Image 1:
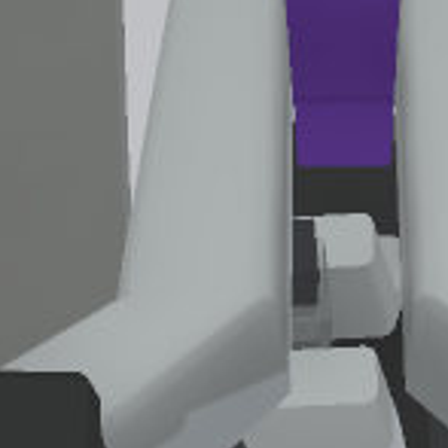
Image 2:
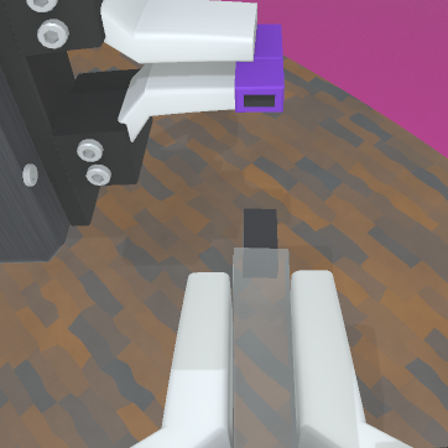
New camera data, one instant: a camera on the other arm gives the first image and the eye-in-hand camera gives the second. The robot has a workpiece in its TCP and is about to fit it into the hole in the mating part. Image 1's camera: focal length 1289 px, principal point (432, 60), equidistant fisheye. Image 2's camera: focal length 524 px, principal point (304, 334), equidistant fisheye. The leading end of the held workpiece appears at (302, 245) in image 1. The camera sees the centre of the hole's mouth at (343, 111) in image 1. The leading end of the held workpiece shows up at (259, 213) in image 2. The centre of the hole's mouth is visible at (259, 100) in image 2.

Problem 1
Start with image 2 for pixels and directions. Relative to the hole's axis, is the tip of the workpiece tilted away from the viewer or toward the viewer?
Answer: Toward

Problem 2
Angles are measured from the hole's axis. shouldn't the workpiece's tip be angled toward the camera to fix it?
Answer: no

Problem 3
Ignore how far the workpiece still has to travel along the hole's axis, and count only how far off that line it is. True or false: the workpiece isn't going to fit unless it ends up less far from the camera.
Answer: True

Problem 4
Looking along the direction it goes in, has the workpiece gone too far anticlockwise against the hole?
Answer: No

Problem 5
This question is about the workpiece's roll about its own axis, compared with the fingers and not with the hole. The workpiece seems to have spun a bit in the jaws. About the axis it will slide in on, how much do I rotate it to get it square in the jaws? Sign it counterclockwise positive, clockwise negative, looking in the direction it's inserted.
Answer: 5°
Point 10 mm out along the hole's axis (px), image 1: (344, 173)
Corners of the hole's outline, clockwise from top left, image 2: (243, 94), (275, 94), (274, 106), (243, 107)
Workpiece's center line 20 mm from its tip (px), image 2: (261, 327)
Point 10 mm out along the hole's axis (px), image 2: (259, 136)
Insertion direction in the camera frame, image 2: [-0.05, -0.90, 0.43]
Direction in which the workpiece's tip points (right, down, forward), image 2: [-0.05, -0.92, 0.39]
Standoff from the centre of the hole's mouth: 24 mm
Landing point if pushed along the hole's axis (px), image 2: (259, 115)
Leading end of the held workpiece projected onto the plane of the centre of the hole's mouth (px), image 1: (290, 111)

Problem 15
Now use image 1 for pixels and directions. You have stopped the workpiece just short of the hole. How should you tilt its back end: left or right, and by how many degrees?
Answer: Right, 3°

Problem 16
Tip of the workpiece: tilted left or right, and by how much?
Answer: Right by 3°
